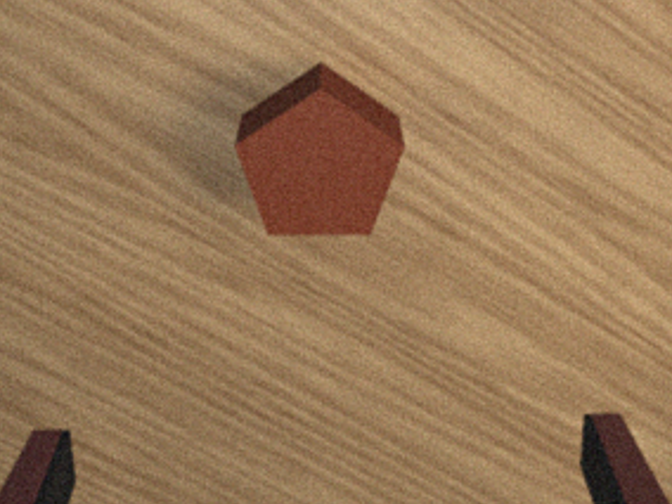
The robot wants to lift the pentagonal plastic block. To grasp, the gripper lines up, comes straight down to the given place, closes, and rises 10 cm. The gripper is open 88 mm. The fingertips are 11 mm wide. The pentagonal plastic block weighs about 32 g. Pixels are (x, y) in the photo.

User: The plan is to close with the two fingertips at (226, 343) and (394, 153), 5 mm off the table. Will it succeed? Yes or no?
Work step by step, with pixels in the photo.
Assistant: Way in: a finger hits the pentagonal plastic block at (394, 174).
Answer: No
